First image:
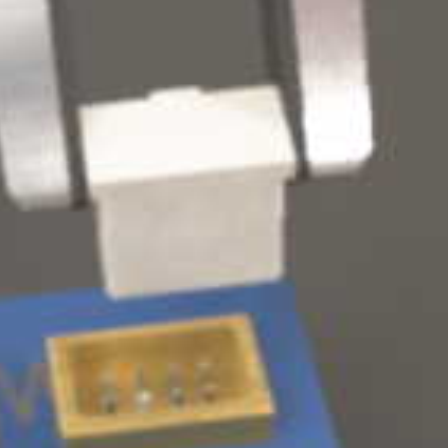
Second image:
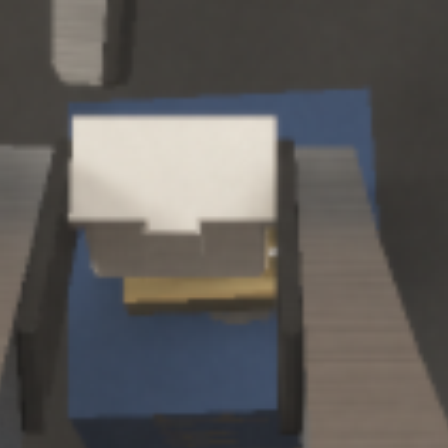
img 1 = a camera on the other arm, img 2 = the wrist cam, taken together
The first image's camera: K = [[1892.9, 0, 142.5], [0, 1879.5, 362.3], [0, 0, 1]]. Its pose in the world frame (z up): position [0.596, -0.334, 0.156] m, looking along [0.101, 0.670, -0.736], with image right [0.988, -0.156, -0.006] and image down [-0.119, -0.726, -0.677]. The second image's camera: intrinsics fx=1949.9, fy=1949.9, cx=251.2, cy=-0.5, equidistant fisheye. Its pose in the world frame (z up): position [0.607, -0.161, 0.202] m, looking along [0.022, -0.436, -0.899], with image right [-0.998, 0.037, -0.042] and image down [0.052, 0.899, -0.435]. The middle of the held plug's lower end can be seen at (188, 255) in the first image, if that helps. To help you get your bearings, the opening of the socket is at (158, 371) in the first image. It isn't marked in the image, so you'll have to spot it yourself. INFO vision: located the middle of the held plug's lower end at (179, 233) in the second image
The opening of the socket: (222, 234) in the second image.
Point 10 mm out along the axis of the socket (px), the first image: (158, 293)
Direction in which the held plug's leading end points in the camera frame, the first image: [0.04, 0.64, 0.76]
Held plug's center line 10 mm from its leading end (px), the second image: (175, 189)
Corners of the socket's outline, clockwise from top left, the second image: (137, 192), (303, 184), (308, 276), (139, 284)
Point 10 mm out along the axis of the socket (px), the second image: (215, 197)
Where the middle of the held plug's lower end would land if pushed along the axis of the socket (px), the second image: (188, 270)
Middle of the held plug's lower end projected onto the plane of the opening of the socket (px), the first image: (187, 339)
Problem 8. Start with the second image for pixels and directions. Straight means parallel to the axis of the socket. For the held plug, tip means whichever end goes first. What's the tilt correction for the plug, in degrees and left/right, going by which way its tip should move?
3° right
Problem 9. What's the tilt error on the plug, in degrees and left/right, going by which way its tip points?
3° left
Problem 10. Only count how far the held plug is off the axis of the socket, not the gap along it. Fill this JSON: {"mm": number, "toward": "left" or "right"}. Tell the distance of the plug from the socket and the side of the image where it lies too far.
{"mm": 3.7, "toward": "left"}
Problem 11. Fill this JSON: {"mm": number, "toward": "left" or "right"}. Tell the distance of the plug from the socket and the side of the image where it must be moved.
{"mm": 3.7, "toward": "right"}
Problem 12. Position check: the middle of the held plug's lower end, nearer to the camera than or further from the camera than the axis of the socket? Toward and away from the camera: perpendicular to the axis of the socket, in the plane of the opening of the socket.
Nearer
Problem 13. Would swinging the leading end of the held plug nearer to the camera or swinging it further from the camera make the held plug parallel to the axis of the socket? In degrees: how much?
2 degrees further
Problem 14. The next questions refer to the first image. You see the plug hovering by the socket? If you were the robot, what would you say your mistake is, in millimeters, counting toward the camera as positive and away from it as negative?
-3.9 mm
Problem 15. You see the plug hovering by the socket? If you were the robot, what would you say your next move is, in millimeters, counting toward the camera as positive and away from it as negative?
+3.9 mm
